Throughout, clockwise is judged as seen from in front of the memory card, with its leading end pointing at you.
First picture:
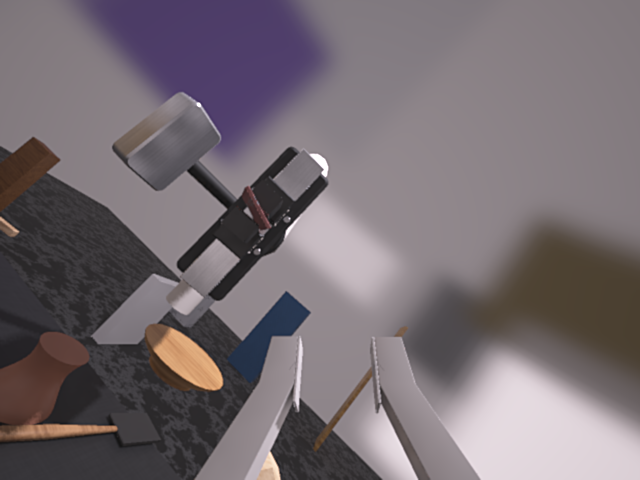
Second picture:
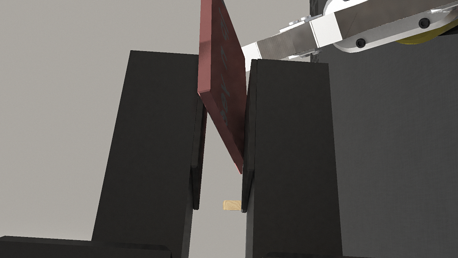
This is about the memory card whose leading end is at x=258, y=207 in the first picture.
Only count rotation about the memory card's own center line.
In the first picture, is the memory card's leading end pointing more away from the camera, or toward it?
Toward
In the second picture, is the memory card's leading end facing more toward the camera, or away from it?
Away
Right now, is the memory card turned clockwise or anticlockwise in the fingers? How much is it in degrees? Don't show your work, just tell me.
19° clockwise
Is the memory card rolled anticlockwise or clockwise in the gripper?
Clockwise
